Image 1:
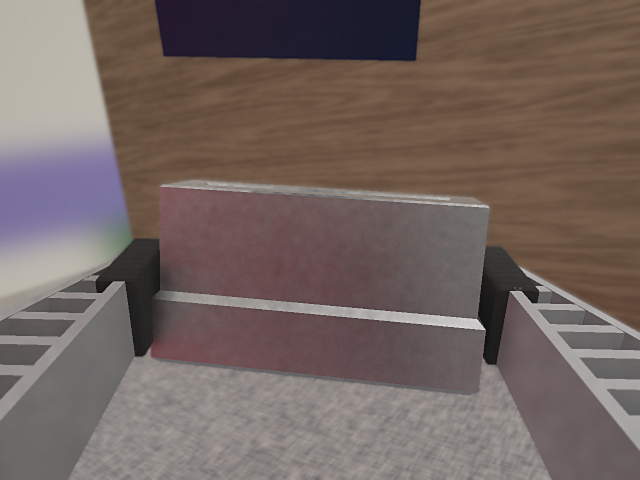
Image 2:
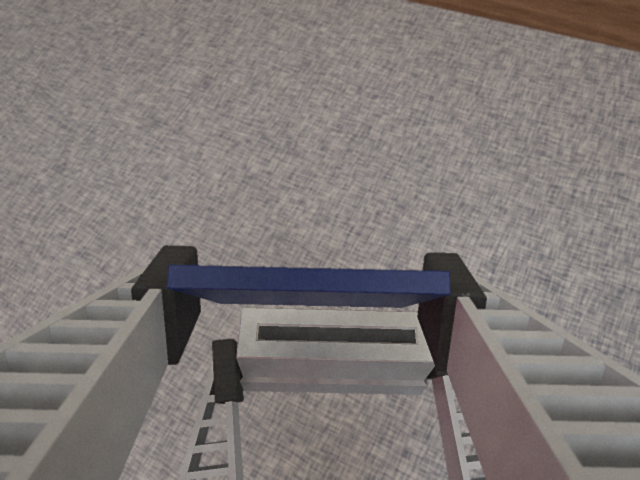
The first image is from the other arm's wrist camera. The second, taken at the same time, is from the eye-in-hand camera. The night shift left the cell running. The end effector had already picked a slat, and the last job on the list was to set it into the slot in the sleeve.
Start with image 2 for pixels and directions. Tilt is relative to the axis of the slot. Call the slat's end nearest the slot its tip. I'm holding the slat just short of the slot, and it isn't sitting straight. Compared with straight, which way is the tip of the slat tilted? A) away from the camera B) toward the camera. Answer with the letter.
A

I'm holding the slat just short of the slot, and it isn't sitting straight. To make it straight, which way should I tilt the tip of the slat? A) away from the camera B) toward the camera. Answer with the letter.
B

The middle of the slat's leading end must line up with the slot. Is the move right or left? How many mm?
Right, 8.9 mm

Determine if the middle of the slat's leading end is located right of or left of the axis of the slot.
Left
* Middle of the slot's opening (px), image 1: [323, 191]
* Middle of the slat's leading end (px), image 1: [287, 57]
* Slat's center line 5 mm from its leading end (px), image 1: [286, 30]
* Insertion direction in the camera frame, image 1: [-0.05, 0.98, 0.18]
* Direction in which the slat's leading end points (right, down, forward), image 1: [0.01, 0.86, 0.51]
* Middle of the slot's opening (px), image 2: [337, 333]
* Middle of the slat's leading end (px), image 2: [311, 298]
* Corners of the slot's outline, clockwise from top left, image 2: [258, 325], [415, 328], [416, 342], [257, 338]
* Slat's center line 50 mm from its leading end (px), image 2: [309, 280]
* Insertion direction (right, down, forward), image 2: [-0.03, 0.51, 0.86]
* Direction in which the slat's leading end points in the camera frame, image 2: [-0.01, 0.18, 0.98]
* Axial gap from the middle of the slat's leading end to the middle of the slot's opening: 26.6 mm
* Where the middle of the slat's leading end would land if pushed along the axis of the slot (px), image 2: [310, 331]
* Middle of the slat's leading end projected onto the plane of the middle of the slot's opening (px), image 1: [282, 188]

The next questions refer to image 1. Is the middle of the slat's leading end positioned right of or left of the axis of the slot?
Left
